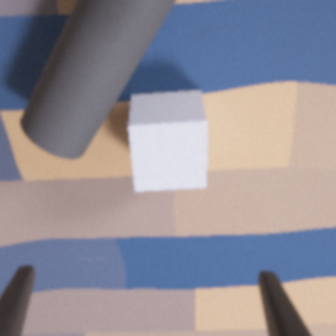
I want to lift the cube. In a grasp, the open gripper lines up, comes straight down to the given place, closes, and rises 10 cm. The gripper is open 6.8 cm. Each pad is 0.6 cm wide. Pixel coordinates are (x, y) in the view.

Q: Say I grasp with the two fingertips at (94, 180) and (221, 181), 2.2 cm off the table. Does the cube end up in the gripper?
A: No
